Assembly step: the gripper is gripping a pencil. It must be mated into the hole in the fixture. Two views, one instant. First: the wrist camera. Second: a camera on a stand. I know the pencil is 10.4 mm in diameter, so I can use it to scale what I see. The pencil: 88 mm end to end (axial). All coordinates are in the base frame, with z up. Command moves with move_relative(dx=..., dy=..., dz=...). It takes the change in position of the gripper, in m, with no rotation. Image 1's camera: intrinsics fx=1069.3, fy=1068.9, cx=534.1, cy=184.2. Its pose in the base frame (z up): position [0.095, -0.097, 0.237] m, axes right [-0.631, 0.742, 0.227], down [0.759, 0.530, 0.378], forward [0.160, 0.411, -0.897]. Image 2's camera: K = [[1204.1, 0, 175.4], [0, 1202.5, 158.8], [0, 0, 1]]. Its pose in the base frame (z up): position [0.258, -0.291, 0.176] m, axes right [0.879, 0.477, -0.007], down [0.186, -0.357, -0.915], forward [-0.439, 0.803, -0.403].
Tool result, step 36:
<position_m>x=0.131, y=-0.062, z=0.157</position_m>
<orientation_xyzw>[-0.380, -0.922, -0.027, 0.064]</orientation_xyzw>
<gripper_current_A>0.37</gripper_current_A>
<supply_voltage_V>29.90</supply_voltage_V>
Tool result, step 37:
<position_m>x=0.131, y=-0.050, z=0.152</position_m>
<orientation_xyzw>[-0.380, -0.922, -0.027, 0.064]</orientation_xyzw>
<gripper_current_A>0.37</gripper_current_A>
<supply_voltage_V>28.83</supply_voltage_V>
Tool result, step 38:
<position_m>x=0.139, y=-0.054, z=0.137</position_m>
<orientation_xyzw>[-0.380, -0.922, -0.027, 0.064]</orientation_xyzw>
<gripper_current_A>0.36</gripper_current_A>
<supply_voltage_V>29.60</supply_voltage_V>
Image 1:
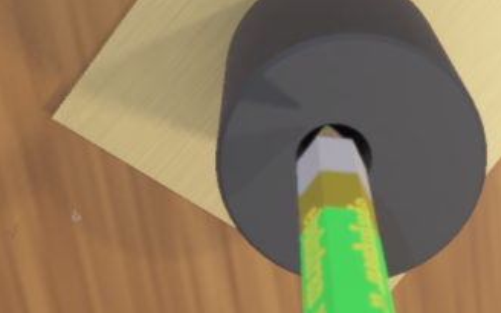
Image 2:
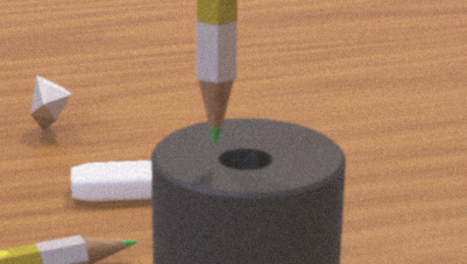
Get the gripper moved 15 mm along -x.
move_relative(dx=-0.015, dy=0.000, dz=0.000)
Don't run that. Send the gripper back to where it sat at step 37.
move_relative(dx=-0.008, dy=0.004, dz=0.015)
